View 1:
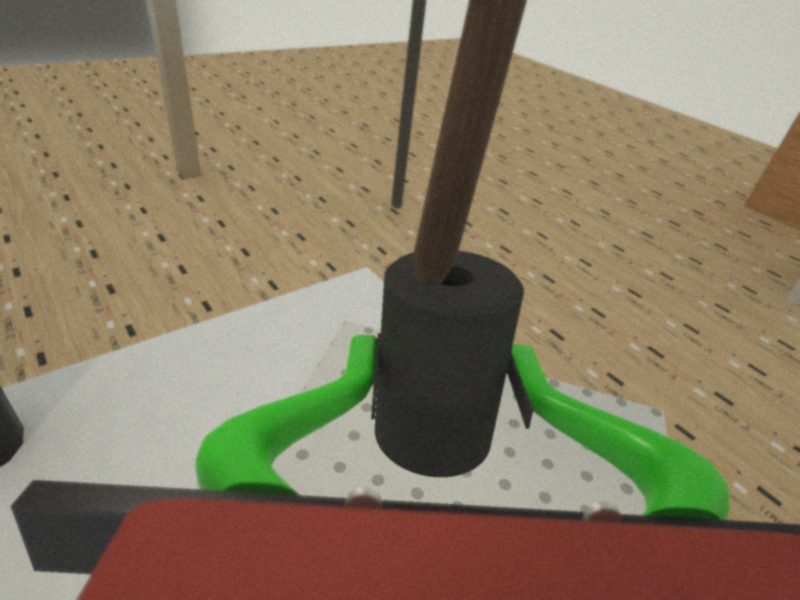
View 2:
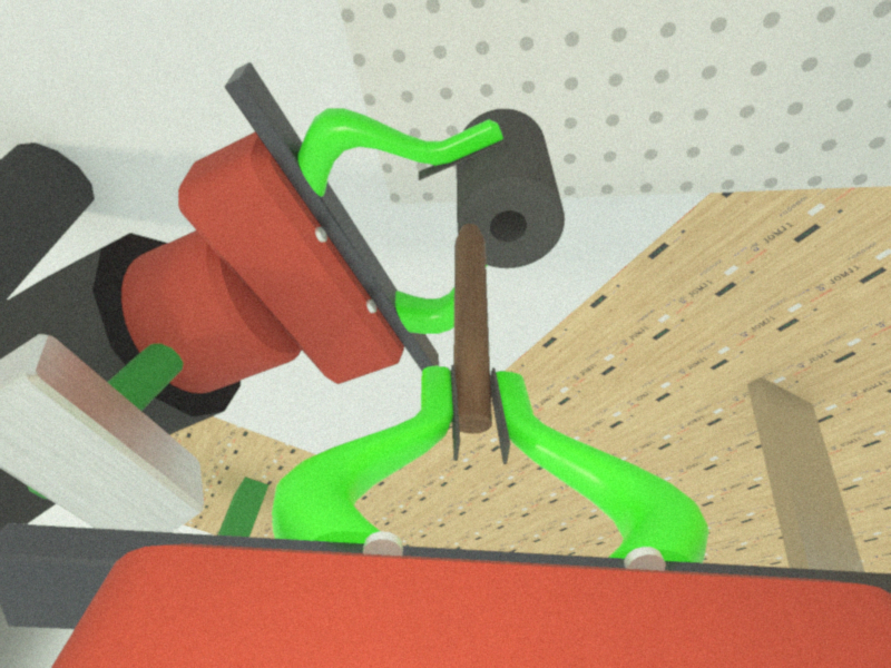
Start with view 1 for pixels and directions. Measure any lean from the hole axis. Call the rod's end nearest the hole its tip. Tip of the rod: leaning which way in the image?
Left
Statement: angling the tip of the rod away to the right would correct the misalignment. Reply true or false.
true
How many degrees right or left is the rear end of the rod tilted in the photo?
7° right.
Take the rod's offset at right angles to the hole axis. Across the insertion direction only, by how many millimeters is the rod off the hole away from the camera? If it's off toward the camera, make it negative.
-11.0 mm
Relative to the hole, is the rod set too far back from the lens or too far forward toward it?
Too far forward toward the lens, 11.0 mm.
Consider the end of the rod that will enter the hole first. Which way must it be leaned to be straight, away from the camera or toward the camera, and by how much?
Toward the camera, 3°
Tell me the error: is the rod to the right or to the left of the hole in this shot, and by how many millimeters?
To the left, 4.5 millimeters
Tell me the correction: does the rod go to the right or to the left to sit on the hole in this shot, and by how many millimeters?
To the right, 4.5 millimeters
